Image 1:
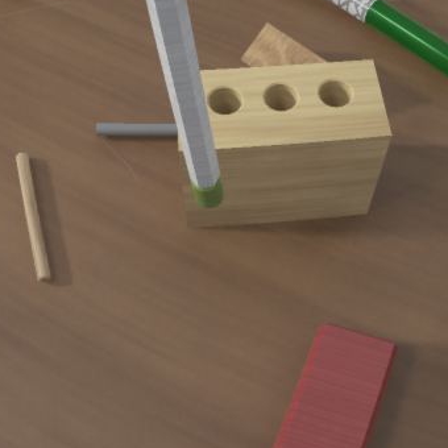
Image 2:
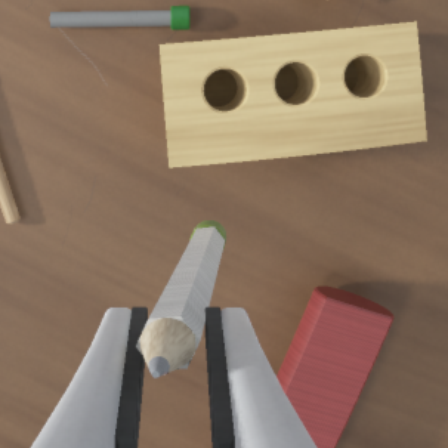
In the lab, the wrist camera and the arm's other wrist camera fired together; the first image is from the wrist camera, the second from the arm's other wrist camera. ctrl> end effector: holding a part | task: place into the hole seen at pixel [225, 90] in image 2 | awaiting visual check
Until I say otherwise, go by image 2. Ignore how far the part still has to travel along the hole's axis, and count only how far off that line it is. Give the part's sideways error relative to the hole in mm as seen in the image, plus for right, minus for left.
-3.6 mm
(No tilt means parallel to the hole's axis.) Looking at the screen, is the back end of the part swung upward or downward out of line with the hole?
upward
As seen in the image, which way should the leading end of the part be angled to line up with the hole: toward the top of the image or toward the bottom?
top
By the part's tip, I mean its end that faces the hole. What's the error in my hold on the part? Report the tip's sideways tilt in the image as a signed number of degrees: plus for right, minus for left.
5°
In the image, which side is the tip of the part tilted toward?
Right
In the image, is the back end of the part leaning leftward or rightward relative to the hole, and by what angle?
Leftward, 5°
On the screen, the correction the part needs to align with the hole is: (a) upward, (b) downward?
(a) upward
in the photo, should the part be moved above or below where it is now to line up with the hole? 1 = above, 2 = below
1
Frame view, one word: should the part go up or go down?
up
